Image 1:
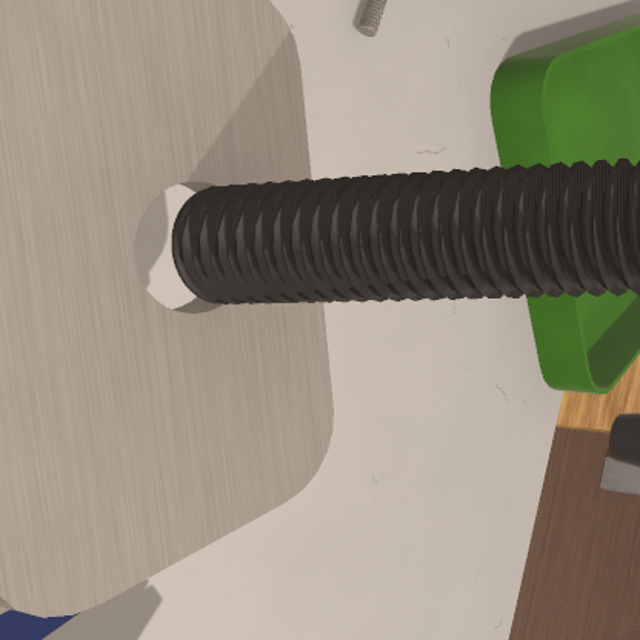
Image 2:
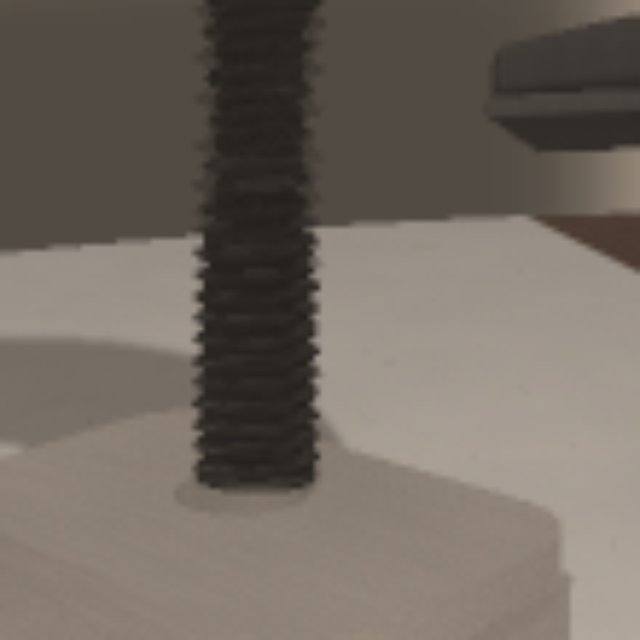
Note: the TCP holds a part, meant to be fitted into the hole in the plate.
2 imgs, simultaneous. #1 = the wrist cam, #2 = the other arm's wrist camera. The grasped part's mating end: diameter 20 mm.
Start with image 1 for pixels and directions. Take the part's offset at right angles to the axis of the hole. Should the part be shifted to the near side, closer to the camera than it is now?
Yes

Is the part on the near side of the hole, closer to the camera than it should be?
No

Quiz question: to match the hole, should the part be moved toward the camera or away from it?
Toward it

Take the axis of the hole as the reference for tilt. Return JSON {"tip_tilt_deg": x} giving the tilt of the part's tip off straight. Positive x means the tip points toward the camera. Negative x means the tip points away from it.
{"tip_tilt_deg": 5}

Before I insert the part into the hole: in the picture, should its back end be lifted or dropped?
Dropped

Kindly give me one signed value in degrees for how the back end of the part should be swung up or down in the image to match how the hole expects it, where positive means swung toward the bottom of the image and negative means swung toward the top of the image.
+4°

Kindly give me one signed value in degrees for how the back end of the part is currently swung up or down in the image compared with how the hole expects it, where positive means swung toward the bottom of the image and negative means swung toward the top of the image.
-4°
